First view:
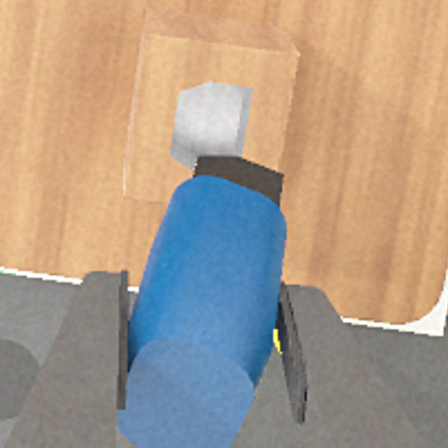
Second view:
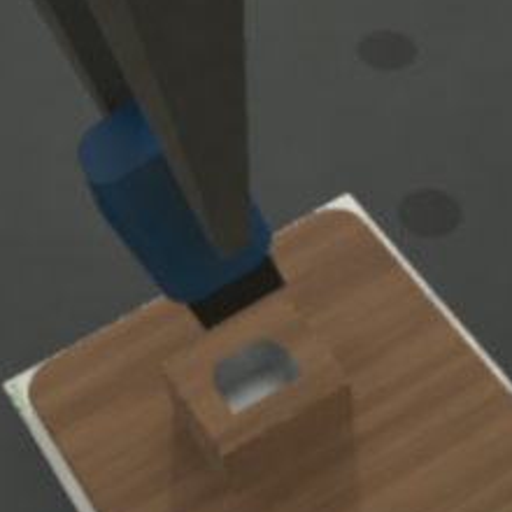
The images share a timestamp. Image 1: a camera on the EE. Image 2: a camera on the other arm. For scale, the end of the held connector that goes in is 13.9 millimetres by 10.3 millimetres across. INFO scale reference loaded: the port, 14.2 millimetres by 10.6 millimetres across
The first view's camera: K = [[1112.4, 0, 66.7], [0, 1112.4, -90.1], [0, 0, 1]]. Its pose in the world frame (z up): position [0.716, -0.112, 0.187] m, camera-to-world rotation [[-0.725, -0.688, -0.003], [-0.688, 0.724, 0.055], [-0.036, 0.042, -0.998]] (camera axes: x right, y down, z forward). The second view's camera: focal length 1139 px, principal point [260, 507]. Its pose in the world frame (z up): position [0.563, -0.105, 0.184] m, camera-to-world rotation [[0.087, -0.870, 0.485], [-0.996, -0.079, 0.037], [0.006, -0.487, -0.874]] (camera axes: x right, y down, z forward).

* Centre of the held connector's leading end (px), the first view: [225, 200]
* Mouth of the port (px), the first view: [210, 128]
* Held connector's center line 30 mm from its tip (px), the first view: [187, 378]
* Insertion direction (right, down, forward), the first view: [0.05, -0.17, 0.98]
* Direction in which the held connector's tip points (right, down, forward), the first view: [0.25, -0.36, 0.90]
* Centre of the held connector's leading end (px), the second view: [236, 286]
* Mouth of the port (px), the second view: [253, 372]
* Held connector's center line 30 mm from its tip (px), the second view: [143, 153]
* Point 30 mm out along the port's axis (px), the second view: [231, 264]
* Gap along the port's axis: 24.7 mm
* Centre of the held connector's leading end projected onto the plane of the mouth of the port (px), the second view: [253, 372]
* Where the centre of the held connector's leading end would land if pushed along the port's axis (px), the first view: [210, 128]
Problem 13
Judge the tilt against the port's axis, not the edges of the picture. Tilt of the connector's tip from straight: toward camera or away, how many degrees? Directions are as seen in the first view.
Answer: Toward, 9°
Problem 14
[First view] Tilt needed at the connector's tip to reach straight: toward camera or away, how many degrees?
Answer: Away, 9°
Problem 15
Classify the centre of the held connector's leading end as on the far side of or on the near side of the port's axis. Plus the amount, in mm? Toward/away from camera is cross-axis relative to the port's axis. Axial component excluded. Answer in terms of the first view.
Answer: 0.0 mm
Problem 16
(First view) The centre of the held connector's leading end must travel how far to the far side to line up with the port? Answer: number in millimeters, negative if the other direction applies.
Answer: 0.0
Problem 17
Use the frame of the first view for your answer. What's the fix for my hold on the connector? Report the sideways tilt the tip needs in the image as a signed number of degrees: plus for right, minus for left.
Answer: -14°
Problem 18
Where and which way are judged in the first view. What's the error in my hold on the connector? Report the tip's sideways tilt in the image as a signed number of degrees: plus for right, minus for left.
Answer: 14°
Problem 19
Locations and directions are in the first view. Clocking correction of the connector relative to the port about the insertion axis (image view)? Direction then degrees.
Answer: CCW 10 deg
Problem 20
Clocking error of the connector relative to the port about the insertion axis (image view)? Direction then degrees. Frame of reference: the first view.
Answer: CW 10 deg
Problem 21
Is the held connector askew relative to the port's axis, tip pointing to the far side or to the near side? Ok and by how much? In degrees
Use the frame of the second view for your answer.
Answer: Near side, 5 degrees
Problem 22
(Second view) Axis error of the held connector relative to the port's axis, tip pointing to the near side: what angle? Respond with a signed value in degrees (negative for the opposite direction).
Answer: 5
